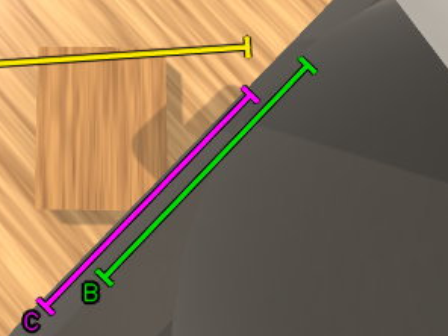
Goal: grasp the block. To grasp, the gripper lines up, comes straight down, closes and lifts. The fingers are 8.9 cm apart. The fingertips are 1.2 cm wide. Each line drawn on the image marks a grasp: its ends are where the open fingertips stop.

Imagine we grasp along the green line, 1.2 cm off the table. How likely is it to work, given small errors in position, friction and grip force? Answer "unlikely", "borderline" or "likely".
unlikely
